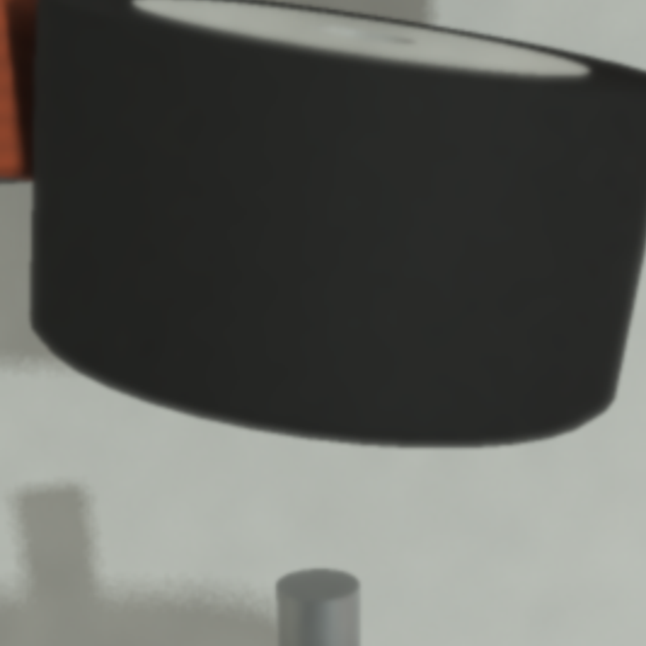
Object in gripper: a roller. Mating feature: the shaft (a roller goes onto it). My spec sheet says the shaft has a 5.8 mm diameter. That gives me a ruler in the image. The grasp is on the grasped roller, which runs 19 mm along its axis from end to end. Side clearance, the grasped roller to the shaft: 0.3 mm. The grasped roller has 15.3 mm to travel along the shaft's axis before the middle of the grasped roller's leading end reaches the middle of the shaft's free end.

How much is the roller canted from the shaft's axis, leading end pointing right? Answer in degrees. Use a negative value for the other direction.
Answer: -8
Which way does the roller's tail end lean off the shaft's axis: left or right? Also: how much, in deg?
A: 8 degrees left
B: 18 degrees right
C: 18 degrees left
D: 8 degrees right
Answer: D
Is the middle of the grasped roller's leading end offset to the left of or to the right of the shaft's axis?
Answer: right
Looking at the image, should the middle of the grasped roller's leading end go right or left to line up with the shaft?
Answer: left
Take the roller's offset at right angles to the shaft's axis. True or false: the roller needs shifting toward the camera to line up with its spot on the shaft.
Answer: True
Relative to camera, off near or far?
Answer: Far
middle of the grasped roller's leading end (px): (326, 356)
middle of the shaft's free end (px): (317, 584)
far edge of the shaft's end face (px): (317, 568)
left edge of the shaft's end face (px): (275, 585)
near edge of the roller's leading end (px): (330, 445)
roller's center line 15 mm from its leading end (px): (354, 113)
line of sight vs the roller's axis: 76 degrees
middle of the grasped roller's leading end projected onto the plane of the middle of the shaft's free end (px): (332, 572)
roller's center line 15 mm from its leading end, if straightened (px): (320, 110)
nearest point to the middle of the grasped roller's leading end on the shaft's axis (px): (311, 364)
